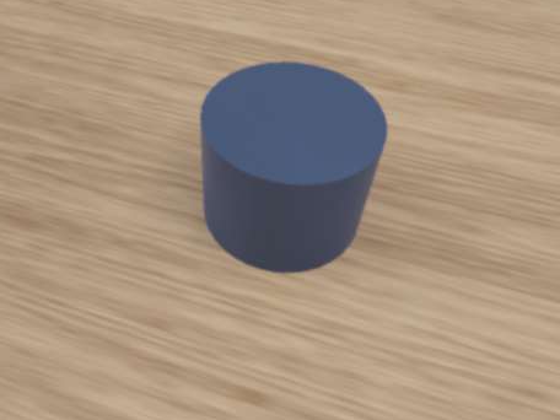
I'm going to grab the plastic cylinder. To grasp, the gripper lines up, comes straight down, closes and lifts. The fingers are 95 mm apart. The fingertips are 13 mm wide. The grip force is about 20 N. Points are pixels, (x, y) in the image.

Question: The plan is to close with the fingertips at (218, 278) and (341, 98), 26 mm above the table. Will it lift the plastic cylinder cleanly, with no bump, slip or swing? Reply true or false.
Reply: true
